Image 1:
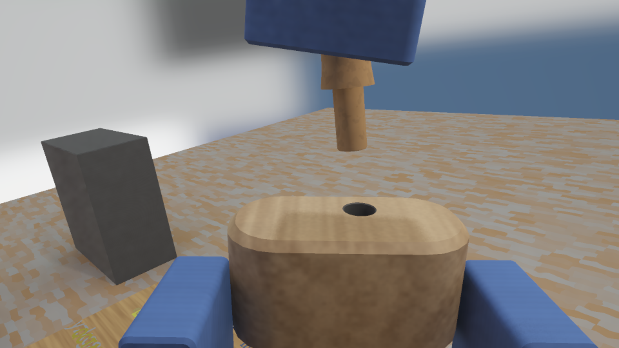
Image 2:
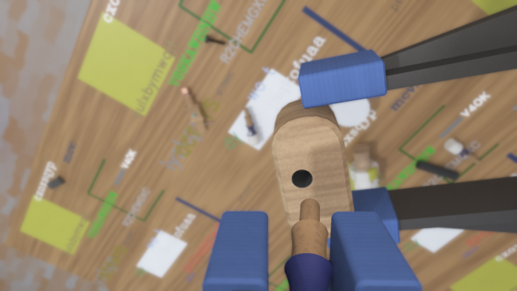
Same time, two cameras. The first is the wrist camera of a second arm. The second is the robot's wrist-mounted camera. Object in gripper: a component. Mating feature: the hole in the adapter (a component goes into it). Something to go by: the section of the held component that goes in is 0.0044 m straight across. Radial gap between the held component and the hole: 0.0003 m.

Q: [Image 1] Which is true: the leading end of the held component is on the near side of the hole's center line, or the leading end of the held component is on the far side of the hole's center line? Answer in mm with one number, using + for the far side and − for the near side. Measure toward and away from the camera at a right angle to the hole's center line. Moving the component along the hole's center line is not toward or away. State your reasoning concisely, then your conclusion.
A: Image 1: tip at [352, 148], hole at [359, 209]
Image 2: tip at [310, 205], hole at [302, 178]
Let g be the gap along the axis, d the offset away from image 1's camera, and s the offset to the right in image 1
s ≈ -1.5 mm
In image 1 it looks 8.9 mm out along the axis: 0.91 g + 0.4 d = 8.9
In image 2 it looks 1.5 mm across the axis (right is positive): -1.0 d - 0.01 s = 1.5
Solving: g = 10.4 mm, d = -1.5 mm
=> -1.5
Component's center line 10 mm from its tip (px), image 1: [347, 79]
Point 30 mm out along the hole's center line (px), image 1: [369, 6]
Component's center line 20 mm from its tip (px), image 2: [308, 275]
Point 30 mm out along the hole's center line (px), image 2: [306, 258]
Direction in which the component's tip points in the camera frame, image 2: [0.14, -0.49, 0.86]
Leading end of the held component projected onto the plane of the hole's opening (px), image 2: [308, 183]
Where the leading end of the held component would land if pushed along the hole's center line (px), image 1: [349, 212]
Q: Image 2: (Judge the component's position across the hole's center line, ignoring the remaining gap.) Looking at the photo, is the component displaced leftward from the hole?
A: No
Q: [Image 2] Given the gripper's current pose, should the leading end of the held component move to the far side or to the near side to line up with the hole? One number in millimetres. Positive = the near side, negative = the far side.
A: 1.5
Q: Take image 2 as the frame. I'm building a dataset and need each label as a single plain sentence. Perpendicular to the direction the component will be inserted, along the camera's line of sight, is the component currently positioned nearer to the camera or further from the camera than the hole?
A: It is positioned further from the camera.
